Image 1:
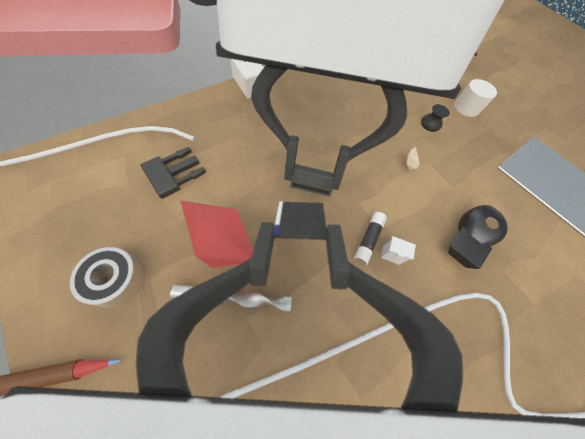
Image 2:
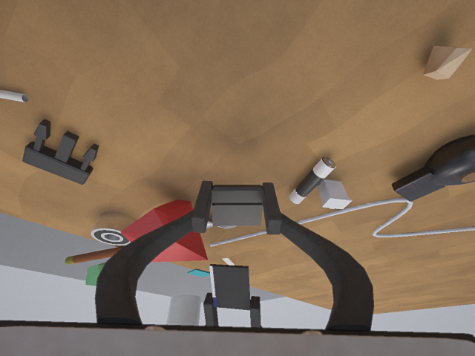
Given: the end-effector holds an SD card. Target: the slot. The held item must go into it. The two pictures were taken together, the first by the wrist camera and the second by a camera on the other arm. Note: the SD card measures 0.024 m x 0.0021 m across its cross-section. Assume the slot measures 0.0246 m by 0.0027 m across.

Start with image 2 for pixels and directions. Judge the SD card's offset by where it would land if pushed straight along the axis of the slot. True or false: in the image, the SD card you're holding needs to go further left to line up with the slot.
False

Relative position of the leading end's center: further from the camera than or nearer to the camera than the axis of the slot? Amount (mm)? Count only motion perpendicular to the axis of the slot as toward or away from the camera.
6.4 mm nearer

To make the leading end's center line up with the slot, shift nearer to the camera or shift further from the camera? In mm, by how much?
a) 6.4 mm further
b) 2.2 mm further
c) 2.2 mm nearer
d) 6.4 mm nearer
a

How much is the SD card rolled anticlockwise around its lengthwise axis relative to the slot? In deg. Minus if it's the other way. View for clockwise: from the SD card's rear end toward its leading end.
11

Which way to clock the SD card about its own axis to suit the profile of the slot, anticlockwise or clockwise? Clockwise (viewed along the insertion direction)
clockwise

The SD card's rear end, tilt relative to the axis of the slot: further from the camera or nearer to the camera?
nearer

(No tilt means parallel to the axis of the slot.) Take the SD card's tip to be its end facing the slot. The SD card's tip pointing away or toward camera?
away
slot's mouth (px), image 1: (310,188)
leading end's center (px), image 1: (301,203)
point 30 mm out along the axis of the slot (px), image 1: (306,217)
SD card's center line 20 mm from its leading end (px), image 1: (300,223)
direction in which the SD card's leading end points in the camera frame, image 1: [0.05, -0.52, 0.85]
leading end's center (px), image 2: (228,265)
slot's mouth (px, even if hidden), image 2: (236,222)
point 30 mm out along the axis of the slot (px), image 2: (236,260)
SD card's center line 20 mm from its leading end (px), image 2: (230,292)
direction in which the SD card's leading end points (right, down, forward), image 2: [-0.06, -0.96, -0.26]
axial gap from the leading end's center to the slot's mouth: 27.2 mm
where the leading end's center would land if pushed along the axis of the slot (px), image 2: (228,229)
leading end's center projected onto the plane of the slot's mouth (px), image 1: (306,178)

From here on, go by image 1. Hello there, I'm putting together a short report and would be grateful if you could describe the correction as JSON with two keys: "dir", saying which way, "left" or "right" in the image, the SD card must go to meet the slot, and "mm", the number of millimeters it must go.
{"dir": "right", "mm": 4.1}

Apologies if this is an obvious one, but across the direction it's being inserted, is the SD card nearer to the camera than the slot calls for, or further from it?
nearer

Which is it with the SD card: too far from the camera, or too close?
Too close to the camera, 6.7 mm.
